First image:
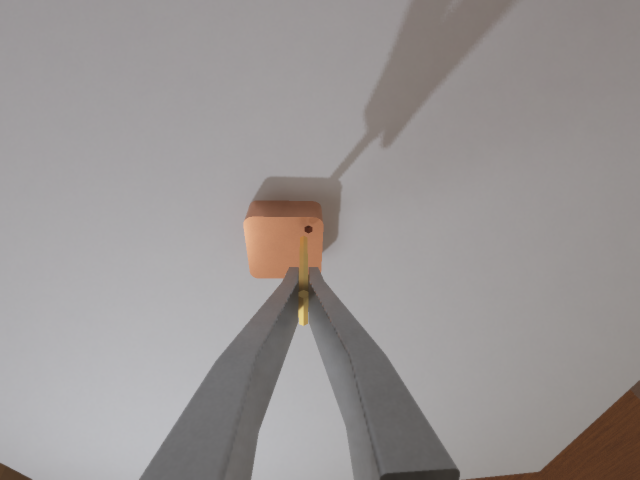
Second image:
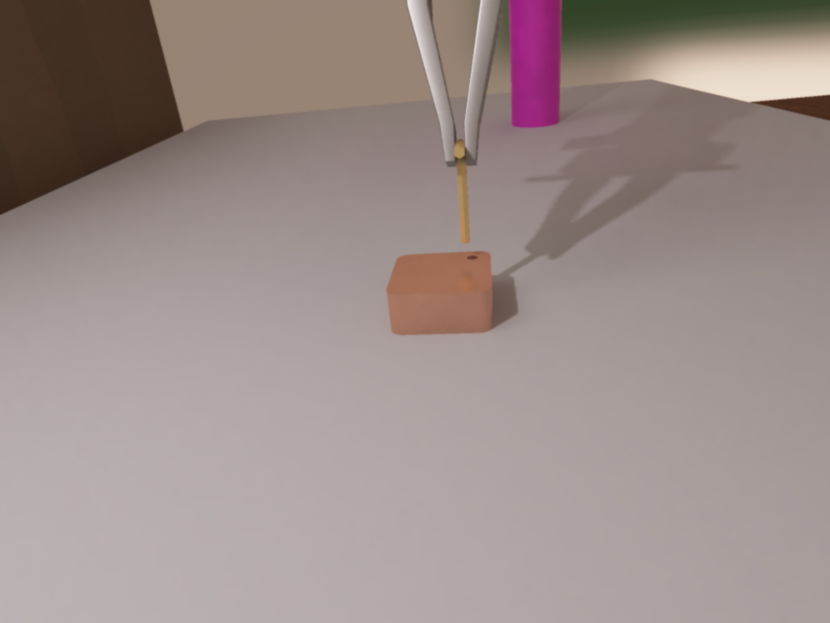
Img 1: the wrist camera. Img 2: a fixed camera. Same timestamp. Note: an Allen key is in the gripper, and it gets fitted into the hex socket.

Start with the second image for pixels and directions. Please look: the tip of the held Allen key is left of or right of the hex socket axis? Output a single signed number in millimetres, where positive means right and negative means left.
-3.1

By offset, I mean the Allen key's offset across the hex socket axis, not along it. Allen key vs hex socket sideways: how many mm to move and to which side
3.1 mm, right

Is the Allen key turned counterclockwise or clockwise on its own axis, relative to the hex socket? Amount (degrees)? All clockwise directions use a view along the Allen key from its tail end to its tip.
Unclear from this view: somewhere between 23° clockwise and 11° counterclockwise. I'd look again from closer, or from another side.
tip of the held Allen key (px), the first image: (303, 238)
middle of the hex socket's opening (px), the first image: (308, 229)
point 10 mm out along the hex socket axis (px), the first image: (308, 238)
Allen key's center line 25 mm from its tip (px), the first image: (303, 265)
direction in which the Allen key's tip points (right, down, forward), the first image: [-0.07, -0.57, 0.82]
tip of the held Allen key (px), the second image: (465, 242)
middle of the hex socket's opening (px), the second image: (472, 257)
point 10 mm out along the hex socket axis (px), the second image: (471, 239)
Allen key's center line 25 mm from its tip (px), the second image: (463, 194)
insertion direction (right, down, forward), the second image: [0.09, 0.89, 0.45]
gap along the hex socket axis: 9.2 mm
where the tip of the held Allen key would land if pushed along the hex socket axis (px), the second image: (466, 258)
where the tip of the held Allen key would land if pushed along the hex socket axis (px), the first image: (303, 230)
